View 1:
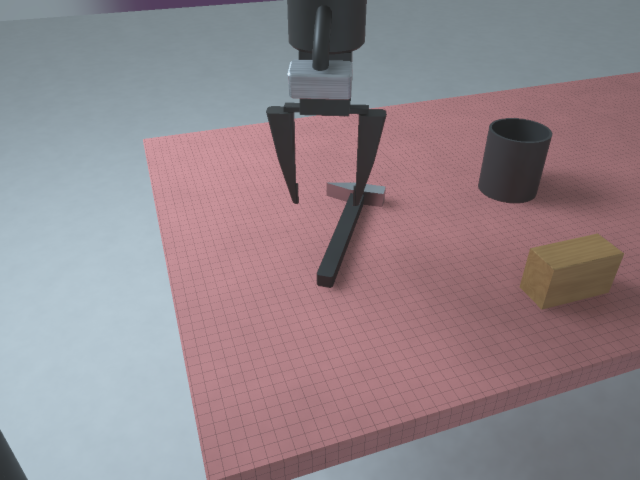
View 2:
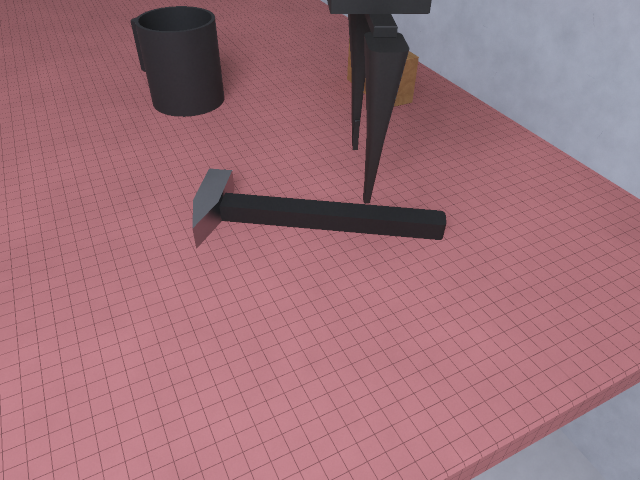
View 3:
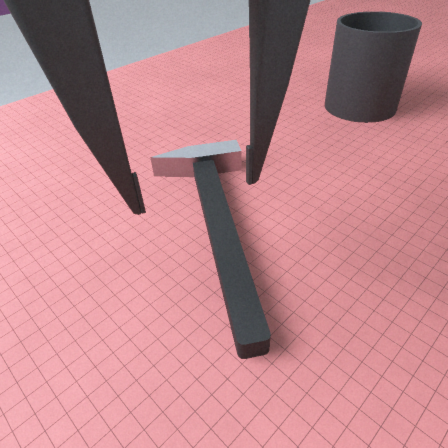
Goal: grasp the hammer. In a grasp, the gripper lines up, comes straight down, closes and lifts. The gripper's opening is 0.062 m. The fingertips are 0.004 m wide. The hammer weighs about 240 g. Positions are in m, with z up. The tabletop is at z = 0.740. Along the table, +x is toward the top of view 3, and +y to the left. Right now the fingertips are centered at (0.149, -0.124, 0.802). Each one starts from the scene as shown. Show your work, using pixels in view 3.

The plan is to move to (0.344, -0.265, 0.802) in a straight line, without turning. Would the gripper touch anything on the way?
Path of the gripper's tip: (198, 197) to (354, 67)
Height above the table: 0.062 m to 0.062 m
After 0.229 m, a finger hits the mug at (393, 32).
Answer: Yes

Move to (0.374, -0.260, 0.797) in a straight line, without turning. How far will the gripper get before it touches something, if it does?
Path of the gripper's tip: (198, 197) to (340, 62)
Height above the table: 0.062 m to 0.057 m
After 0.220 m, a finger hits the mug at (372, 32).
Answer: About 0.220 m

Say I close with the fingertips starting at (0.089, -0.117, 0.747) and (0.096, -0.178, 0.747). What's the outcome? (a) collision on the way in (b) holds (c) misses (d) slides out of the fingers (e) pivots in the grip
Open fingertips: (187, 342) and (296, 327)
Their height above the table: 0.007 m
Way in: clear.
The fingers overlap it by 0.009 m from their tips.
Width at the pads: 0.018 m
Once gripped, the pads press on it head-on.
Weight: about 240 g
Center of mass: (206, 167), 0.169 m horizontally from the middle of where it's gripped
That's more twist than the pads can resist.
Answer: e

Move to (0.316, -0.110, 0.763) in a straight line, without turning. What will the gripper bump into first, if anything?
Path of the gripper's tip: (198, 197) to (196, 124)
Height above the table: 0.062 m to 0.023 m
Nothing is in the way.
Answer: Nothing

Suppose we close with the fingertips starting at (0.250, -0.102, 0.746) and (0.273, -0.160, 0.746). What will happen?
Open fingertips: (184, 177) and (248, 161)
Their height above the table: 0.006 m
Way in: clear.
The fingers overlap it by 0.014 m from their tips.
Width at the pads: 0.045 m
Once gripped, the pads press on it about 10° from head-on.
Weight: about 240 g
Center of mass: (206, 167), 0.017 m horizontally from the middle of where it's gripped
The pads can hold that.
Answer: It's held firmly, and lifts cleanly.
